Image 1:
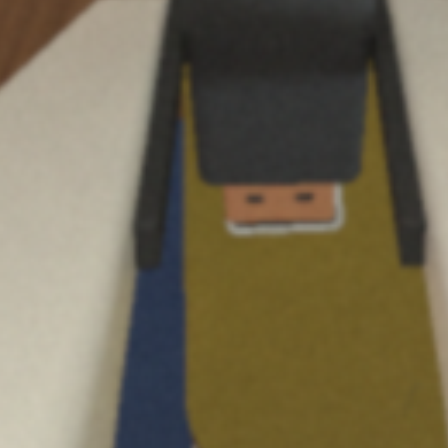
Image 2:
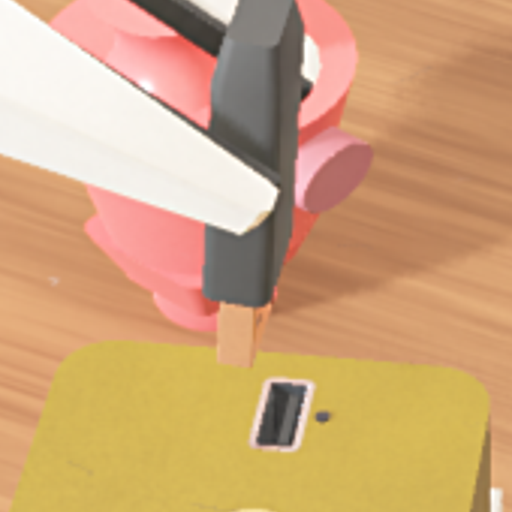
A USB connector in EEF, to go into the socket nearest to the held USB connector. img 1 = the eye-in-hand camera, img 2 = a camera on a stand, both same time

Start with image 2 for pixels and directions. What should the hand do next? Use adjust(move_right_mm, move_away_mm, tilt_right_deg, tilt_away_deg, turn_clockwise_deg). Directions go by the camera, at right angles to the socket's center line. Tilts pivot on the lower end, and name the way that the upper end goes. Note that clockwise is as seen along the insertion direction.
adjust(4.1, -1.7, -5, 1, -1)
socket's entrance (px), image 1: (284, 205)
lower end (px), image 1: (279, 203)
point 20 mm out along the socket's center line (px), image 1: (283, 138)
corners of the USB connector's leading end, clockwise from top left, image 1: (225, 186), (331, 184), (333, 220), (225, 223)
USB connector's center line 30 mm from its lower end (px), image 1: (278, 58)
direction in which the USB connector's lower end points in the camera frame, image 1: [0.00, 0.65, 0.76]
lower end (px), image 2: (243, 336)
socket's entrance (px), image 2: (281, 414)
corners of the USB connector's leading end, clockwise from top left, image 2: (235, 303), (270, 309), (252, 370), (216, 364)
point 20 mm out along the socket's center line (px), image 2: (274, 295)
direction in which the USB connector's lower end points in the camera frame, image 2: [-0.18, 0.71, 0.68]
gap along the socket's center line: 12.1 mm
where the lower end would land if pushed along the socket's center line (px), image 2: (249, 408)
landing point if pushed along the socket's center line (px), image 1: (279, 241)
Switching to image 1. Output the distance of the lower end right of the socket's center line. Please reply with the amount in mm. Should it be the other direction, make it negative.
-0.6
